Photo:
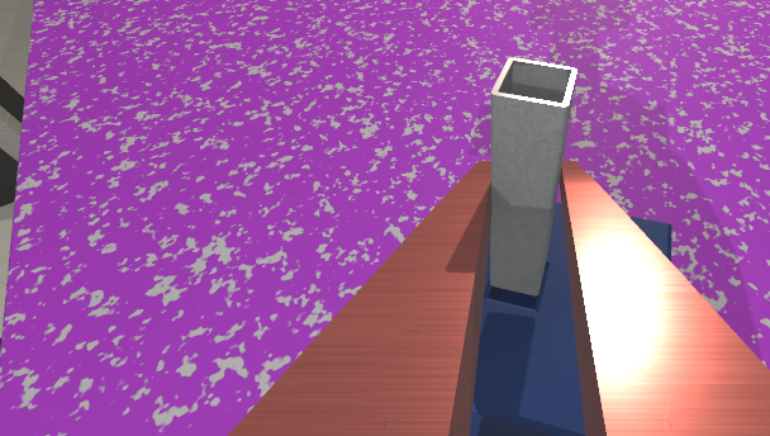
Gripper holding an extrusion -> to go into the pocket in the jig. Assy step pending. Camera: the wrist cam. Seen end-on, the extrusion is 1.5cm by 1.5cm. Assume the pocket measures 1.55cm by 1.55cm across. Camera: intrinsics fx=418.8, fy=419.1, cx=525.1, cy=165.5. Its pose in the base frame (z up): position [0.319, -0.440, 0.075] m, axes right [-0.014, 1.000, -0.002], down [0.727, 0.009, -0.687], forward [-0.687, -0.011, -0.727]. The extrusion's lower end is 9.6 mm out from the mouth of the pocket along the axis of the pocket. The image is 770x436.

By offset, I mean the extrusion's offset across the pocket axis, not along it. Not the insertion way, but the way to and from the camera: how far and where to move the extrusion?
1.6 mm farther from the camera

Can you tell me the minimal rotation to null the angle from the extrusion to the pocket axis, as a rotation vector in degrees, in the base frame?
[4, 4, 0]

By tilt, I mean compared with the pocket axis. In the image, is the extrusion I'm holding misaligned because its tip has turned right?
No

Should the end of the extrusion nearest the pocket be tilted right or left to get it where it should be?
right

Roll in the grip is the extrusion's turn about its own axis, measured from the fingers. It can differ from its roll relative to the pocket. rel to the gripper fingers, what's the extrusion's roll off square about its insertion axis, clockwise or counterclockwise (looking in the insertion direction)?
clockwise

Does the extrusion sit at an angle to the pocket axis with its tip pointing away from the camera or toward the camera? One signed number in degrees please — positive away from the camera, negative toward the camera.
-3

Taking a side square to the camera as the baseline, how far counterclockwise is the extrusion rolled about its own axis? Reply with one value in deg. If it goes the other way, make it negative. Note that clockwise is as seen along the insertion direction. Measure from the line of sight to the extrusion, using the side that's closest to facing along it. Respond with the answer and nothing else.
-9

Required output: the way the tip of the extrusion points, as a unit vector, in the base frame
[0.06, -0.06, -1.00]

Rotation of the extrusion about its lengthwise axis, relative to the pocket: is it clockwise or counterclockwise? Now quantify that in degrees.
counterclockwise, 2 degrees

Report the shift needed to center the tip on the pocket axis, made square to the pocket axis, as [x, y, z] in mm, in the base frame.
[-1.6, -0.8, 0.0]

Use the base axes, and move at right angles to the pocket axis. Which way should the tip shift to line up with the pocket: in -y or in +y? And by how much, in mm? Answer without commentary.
-y, 0.8 mm
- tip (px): (519, 269)
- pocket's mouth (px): (517, 280)
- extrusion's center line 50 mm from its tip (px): (530, 147)
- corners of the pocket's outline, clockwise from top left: (501, 255), (545, 265), (534, 307), (487, 296)
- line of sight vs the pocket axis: 28 degrees
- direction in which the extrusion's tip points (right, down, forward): [-0.06, 0.73, 0.68]
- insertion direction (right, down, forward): [0.00, 0.69, 0.73]
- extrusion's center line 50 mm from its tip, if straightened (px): (516, 156)
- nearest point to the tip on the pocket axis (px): (516, 265)
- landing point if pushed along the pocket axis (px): (519, 284)
